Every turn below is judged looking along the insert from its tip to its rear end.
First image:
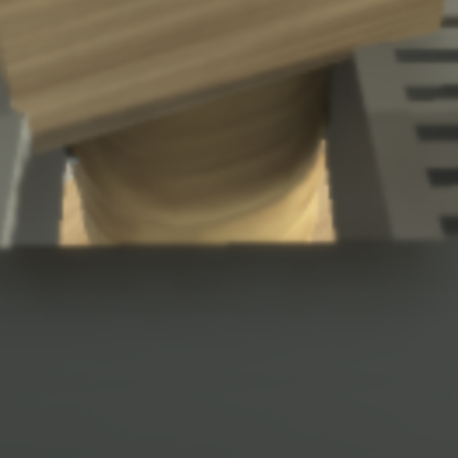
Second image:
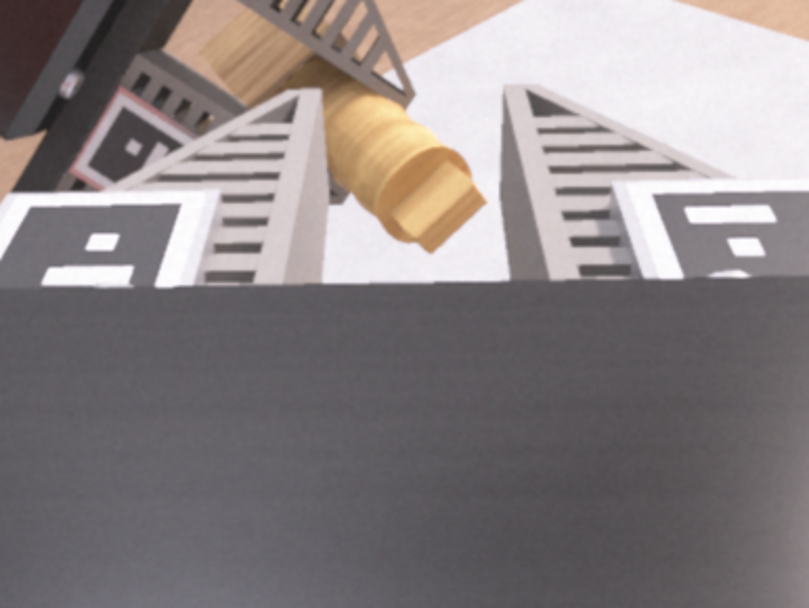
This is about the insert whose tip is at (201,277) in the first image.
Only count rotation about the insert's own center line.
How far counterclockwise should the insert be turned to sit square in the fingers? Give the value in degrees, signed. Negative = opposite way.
+17
